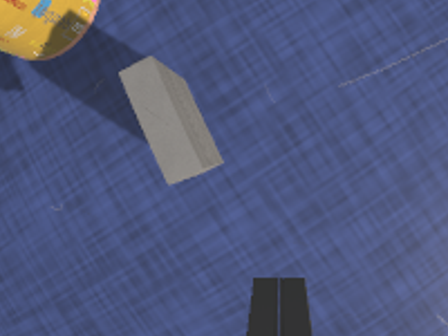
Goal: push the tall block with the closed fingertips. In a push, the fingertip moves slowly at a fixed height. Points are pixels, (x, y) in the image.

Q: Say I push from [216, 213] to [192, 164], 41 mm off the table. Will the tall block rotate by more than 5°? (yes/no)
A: no
